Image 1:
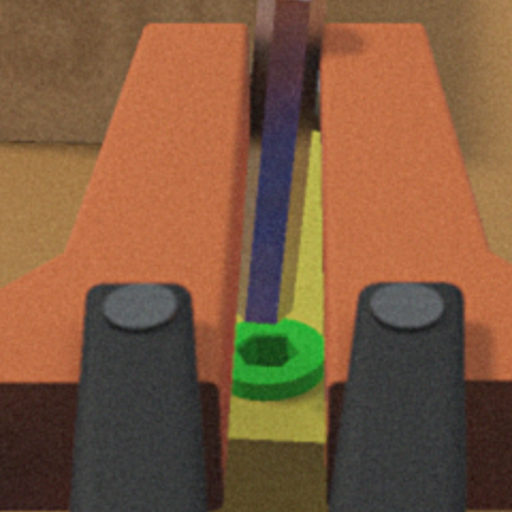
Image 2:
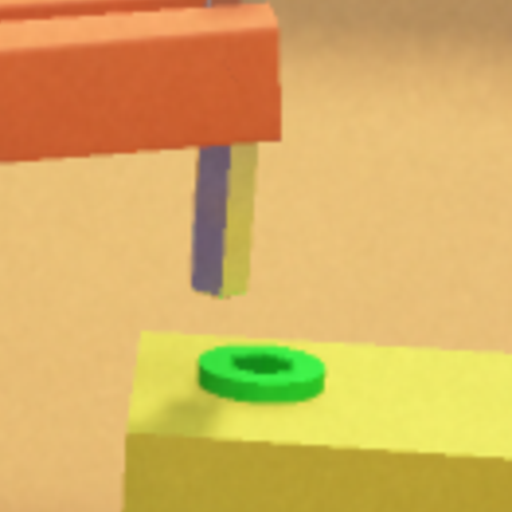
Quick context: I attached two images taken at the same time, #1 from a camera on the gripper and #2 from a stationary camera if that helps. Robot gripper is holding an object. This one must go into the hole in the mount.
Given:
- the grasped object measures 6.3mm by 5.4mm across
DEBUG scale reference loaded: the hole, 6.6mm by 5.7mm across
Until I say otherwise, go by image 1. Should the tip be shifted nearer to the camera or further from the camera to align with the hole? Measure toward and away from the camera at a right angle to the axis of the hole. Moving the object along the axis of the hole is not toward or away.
Further
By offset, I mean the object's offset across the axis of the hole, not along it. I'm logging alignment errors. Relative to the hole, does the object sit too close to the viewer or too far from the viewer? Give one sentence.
It sits too close to the viewer.
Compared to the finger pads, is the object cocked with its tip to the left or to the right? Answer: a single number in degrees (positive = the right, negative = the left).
-5.7
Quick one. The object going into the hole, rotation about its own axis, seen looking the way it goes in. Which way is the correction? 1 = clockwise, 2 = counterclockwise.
1
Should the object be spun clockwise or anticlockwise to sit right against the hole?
clockwise
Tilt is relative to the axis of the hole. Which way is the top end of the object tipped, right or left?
It's tipped right.
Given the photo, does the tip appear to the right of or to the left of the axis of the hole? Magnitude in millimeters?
0.5 mm left
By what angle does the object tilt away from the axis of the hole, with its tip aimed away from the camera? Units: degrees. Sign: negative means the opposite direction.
0.8
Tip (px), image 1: (261,310)
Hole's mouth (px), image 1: (267,349)
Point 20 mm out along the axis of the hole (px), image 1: (262,176)
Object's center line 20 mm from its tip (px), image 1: (279,128)
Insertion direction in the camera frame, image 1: [0.02, 0.94, 0.35]
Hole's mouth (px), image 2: (261,363)
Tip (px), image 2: (218,287)
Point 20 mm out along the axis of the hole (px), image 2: (275,163)
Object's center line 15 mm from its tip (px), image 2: (227,142)
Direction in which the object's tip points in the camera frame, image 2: [0.02, 0.91, 0.41]
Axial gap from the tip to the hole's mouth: 7.5 mm
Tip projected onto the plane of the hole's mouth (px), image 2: (213,360)
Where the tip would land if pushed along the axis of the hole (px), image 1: (263,375)
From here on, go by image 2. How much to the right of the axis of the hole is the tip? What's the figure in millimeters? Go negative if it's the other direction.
-4.6
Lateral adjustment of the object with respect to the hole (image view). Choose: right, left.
Right
